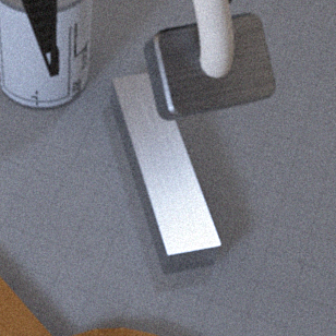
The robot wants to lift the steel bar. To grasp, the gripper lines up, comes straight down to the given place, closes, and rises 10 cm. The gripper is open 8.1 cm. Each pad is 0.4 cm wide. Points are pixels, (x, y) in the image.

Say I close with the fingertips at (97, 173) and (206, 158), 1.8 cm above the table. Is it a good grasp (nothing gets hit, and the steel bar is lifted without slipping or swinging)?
Yes.
